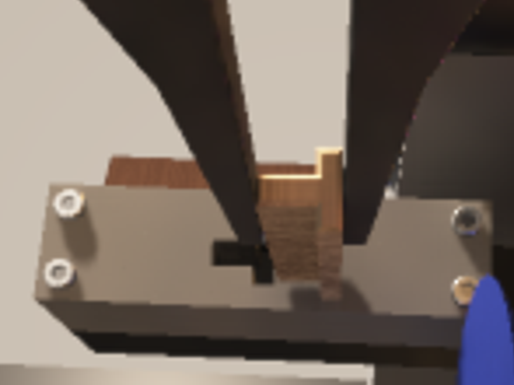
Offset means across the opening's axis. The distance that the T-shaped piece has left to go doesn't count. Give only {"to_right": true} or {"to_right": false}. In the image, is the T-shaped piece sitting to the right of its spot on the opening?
{"to_right": true}
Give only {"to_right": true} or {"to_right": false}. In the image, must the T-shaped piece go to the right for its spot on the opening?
{"to_right": false}
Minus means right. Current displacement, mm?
-13.6 mm
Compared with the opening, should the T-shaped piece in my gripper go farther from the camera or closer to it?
It should go farther from the camera.
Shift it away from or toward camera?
Away
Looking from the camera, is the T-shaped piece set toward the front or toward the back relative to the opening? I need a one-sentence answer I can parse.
It is set toward the front.
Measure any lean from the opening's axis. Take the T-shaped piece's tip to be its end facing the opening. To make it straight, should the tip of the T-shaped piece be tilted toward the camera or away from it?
The tip should be tilted 6° toward the camera.
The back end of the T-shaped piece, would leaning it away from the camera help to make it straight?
Yes
